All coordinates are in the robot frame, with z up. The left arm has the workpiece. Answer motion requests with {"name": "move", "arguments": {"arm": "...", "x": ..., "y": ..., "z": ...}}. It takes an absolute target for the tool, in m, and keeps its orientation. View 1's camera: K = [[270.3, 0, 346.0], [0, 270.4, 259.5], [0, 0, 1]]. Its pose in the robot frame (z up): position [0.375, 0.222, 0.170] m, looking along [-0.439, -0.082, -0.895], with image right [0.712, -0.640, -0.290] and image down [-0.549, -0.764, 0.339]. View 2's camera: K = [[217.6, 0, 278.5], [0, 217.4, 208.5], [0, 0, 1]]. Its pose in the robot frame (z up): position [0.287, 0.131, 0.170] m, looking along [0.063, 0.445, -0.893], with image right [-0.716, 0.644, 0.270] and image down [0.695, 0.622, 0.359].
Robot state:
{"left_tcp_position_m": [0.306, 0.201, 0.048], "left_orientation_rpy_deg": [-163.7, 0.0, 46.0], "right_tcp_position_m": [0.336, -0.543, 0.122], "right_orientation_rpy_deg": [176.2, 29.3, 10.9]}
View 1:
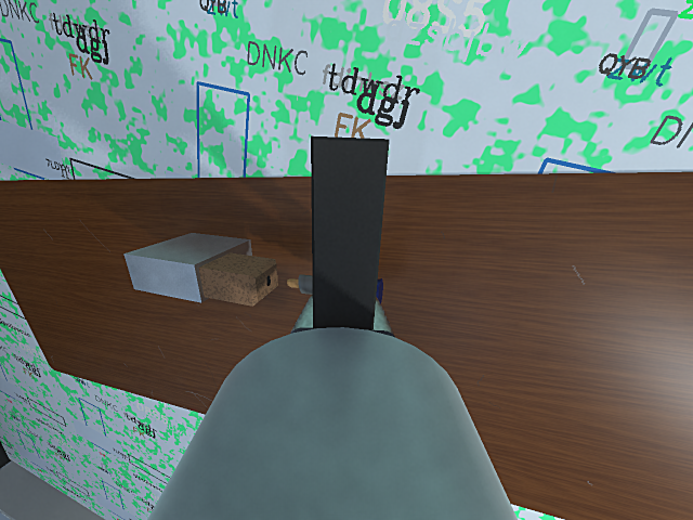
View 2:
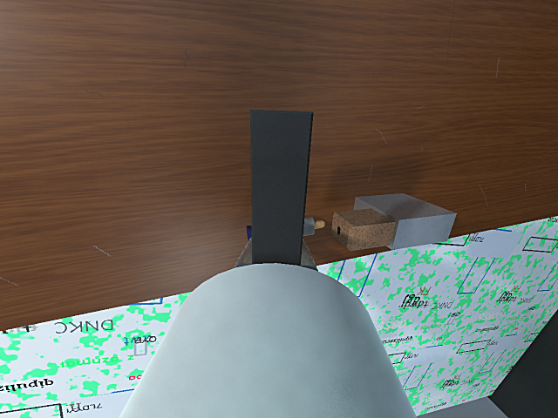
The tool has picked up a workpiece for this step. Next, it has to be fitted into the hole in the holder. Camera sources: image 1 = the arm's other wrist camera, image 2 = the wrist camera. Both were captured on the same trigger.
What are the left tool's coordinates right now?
[0.306, 0.201, 0.048]
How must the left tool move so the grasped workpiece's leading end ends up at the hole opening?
{"name": "move", "arguments": {"arm": "left", "x": 0.302, "y": 0.208, "z": 0.054}}
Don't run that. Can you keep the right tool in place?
{"name": "move", "arguments": {"arm": "right", "x": 0.336, "y": -0.543, "z": 0.122}}
